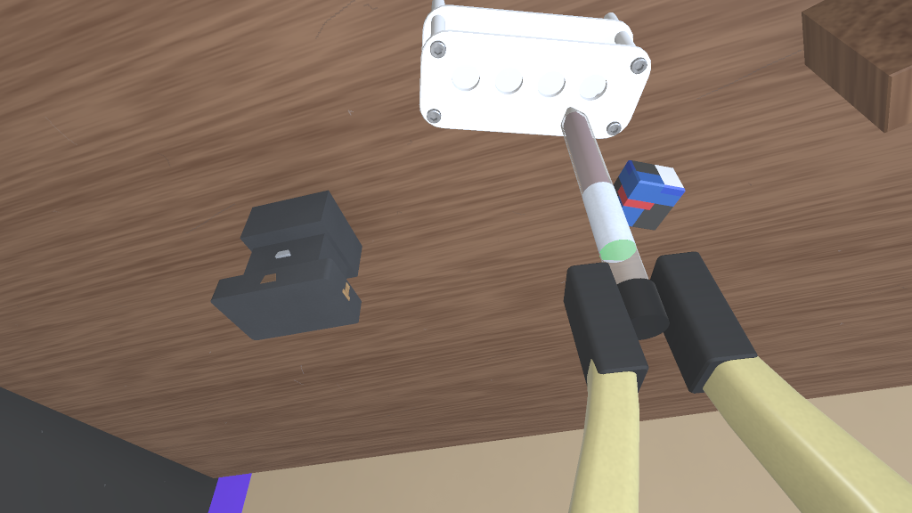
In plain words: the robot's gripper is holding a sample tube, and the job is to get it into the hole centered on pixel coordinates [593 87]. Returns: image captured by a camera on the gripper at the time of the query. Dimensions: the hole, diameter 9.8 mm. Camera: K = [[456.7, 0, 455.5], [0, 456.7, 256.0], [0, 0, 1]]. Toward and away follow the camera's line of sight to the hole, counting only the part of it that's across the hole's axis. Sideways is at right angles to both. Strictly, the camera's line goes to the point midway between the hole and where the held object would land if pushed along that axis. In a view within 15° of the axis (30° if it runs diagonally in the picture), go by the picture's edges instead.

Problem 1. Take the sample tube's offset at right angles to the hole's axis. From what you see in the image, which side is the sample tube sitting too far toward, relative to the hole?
The left
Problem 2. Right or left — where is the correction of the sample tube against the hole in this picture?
Right
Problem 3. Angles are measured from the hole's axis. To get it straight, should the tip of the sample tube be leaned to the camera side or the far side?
Lean it 2° to the far side.
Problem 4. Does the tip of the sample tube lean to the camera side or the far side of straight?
It leans to the camera side, by 2°.
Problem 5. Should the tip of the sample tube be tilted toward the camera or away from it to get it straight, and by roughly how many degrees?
Away from the camera, 2°
